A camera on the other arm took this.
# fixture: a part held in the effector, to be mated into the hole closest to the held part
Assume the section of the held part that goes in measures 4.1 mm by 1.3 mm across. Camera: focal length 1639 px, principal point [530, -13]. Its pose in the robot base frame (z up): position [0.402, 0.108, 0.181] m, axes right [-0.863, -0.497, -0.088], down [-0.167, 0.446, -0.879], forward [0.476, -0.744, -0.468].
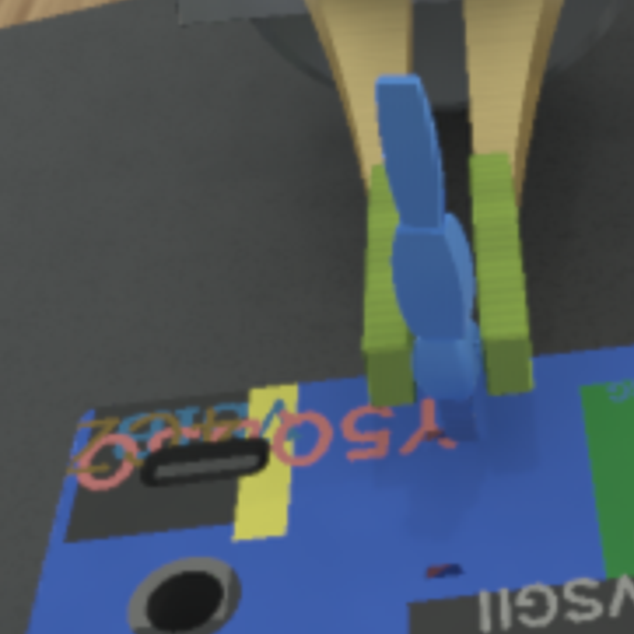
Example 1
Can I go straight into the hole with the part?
No. Swing the part's back end 2 degrees further from the camera, pivoting on its bottom. Twist it 16 degrees anticlockwise, as seen from its back end. Move the part 2.9 mm to the left and 1.6 mm further from the camera. Then push it straight in.
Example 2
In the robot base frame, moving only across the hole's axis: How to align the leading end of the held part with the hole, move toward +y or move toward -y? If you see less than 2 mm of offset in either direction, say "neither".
neither
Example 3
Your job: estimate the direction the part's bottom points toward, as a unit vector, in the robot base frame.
[0.00, -0.05, -1.00]
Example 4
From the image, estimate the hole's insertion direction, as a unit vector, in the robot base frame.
[0.00, 0.00, -1.00]
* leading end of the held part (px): [463, 438]
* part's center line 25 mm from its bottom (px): [435, 285]
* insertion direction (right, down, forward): [0.09, 0.88, 0.47]
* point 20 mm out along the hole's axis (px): [420, 308]
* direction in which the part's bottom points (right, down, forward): [0.11, 0.86, 0.51]
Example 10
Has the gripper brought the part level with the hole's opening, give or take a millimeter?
yes
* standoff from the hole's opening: 0.2 mm
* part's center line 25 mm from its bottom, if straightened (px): [440, 278]
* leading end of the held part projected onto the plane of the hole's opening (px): [463, 439]
